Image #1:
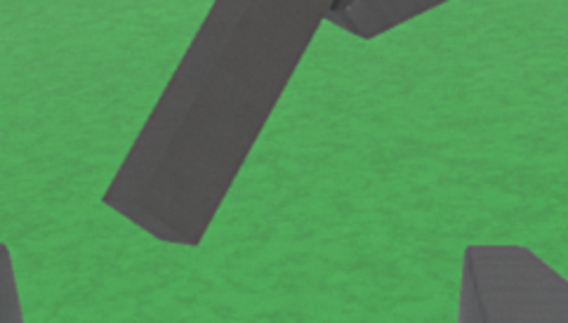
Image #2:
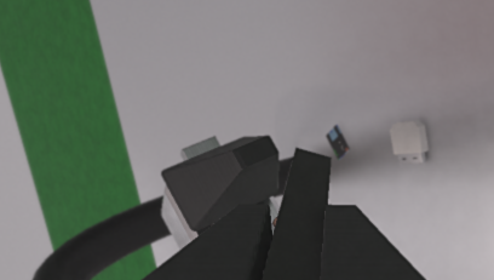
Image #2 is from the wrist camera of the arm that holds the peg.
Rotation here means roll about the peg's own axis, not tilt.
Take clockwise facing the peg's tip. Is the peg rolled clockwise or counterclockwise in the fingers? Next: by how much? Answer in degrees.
counterclockwise, 16°
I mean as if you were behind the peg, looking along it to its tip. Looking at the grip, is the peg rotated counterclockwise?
no
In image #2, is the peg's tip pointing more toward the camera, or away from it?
away
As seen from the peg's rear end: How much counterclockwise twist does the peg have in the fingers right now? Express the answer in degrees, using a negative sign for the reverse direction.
-16
